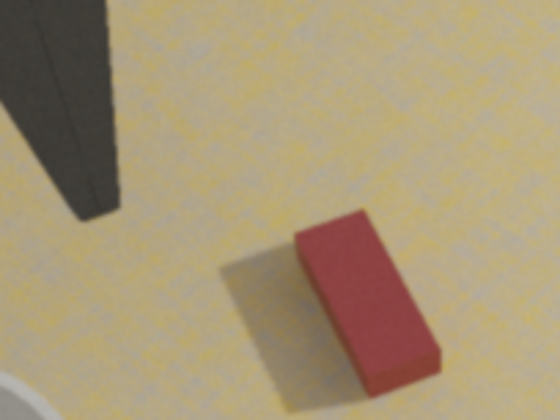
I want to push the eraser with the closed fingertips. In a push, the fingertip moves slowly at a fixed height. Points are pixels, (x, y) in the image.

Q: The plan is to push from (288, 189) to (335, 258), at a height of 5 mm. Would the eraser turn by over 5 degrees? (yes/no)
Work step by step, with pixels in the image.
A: In the image, it goes mostly down.
The center of mass is at (366, 302).
The push's line passes through the center of mass.
Pushing down, through the center of mass, slides it with almost no turn.
Answer: no
